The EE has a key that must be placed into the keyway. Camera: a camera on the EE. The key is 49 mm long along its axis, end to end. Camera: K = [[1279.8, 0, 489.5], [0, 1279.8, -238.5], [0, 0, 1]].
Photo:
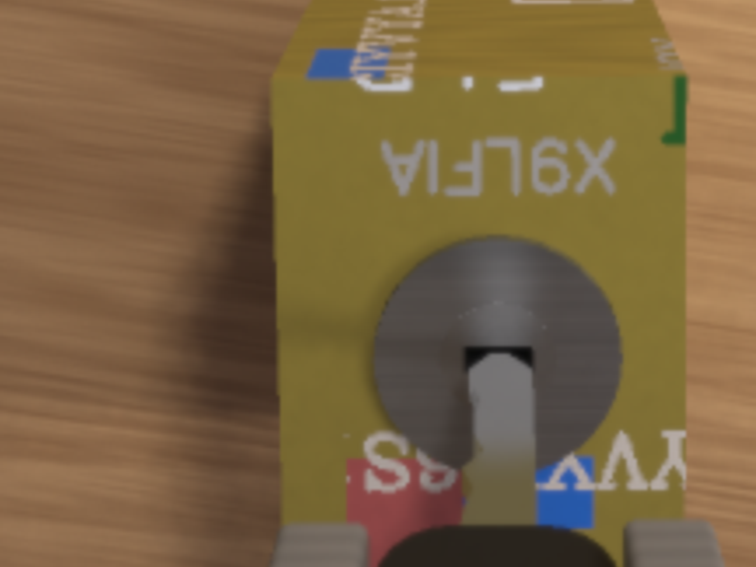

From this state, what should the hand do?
It's lined up and straight, so push it straight in.
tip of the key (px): [499, 365]
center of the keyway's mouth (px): [497, 359]
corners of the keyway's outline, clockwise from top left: [462, 346], [532, 345], [533, 372], [463, 373]
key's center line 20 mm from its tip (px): [498, 482]
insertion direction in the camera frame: [0.00, -0.09, 1.00]
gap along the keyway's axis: 1.2 mm
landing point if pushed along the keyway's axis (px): [499, 359]
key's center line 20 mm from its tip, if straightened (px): [500, 480]
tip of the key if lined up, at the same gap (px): [498, 365]
